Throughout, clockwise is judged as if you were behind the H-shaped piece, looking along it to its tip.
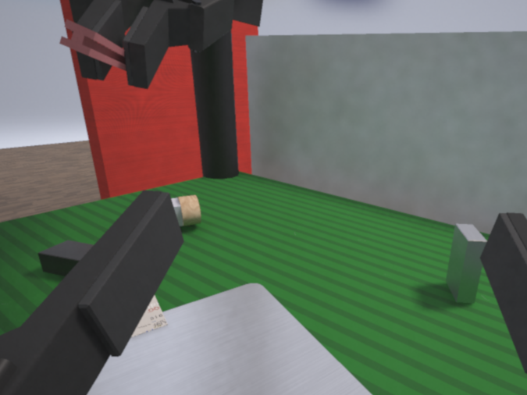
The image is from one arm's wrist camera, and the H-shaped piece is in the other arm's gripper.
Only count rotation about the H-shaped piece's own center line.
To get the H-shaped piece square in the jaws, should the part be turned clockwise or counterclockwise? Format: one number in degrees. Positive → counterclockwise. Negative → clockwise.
-14
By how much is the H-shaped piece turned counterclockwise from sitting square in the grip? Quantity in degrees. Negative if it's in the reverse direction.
+14
